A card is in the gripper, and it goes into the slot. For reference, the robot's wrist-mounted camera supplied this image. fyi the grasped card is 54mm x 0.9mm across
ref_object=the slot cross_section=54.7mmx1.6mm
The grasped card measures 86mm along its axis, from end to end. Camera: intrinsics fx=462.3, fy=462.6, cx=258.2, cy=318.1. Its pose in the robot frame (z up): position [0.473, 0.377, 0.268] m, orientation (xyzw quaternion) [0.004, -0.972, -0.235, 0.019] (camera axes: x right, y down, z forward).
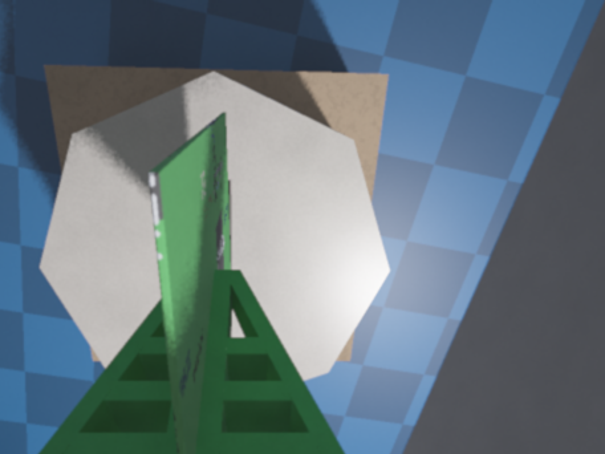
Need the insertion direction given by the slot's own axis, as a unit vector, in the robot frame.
[0.00, 0.00, -1.00]
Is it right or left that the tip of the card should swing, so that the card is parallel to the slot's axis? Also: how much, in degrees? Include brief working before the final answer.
Tip at (227, 220)
50 mm back along its center line: (210, 296)
If it were straight, that would be at (220, 297)
The difference has a component of 10.1 px left
At about 5.71 px/mm, that's 10.1 / 5.71 = 1.8 mm
Its rear end leans asin(1.8 / 50) = 2° that way, so its tip points right
So: left, 2°
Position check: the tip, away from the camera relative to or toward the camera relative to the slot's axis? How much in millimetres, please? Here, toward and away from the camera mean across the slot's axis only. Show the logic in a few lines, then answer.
Tip at (227, 220), slot at (228, 260)
Gap along the axis ≈ 28.5 mm
Pushed straight in, it lands at (229, 197)
Its miss has a component of 63.0 px toward the camera
Scale that way ≈ 2.89 px/mm
Offset = 63.0 / 2.89 = 21.8 mm
So: toward, 21.8 mm
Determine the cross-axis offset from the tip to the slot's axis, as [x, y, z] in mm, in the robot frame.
[0.8, 21.8, 0.0]
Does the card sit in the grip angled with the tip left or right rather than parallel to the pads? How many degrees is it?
0°
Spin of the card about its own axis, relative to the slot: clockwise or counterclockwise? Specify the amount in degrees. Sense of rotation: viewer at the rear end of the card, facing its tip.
counterclockwise, 1°
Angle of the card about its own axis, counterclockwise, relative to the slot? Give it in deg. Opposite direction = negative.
1
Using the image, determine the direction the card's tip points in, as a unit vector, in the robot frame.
[-0.04, 0.00, -1.00]
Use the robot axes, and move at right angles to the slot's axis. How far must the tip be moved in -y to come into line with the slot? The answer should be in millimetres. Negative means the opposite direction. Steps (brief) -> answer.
Move right ≈ 1.1 mm, along [-1.00, 0.09, 0.00]
Move away from the camera ≈ 21.8 mm, along [0.09, 1.00, 0.00]
y: 1.1 × 0.09 + 21.8 × 1.0 = 21.9 mm
So: -21.9
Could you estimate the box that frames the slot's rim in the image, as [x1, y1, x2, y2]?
[225, 182, 230, 327]
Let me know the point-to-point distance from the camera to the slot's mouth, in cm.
16.3 cm
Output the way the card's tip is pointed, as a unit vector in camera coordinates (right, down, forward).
[0.00, -0.45, 0.89]
